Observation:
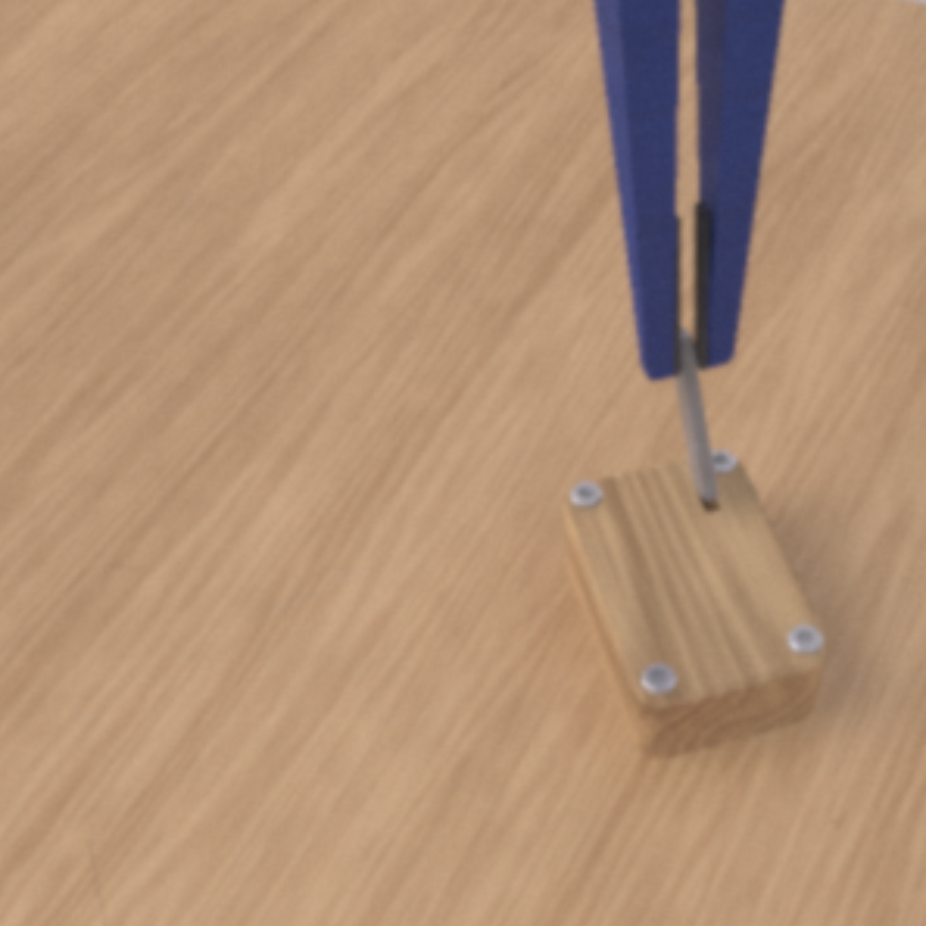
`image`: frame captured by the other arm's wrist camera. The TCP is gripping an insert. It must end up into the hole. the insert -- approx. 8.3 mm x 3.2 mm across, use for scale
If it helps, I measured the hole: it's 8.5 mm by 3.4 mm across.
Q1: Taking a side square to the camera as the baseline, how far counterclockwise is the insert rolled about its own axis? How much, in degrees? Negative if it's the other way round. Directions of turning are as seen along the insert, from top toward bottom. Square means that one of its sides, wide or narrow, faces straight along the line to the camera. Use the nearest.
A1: +13.7

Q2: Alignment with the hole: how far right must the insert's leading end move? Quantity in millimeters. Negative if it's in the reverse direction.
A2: +0.4

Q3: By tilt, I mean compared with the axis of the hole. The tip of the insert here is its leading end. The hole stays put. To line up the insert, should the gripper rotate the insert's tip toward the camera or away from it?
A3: Rotate the tip 19.5° away from the camera.

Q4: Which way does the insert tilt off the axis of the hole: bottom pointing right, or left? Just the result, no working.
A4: right

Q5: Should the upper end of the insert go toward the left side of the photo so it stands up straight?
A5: No

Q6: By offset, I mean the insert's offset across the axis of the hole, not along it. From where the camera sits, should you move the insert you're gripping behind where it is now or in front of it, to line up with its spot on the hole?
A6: Behind

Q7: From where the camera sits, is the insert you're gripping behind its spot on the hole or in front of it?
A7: In front

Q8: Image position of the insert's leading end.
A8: (706, 491)

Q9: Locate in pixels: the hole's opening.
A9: (707, 497)

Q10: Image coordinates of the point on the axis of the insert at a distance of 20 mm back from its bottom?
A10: (690, 402)

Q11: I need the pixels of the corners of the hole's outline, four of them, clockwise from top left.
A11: (693, 485), (708, 481), (721, 510), (706, 513)

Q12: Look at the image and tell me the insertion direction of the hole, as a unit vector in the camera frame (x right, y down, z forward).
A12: [0.02, 0.51, 0.86]

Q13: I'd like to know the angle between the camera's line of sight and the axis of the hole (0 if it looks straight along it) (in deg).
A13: 41.9

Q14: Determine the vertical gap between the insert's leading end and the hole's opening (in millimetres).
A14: 3.4

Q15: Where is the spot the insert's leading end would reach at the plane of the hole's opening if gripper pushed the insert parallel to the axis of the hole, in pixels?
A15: (705, 502)

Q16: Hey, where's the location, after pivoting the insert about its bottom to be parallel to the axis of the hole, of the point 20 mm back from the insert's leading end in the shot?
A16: (711, 421)
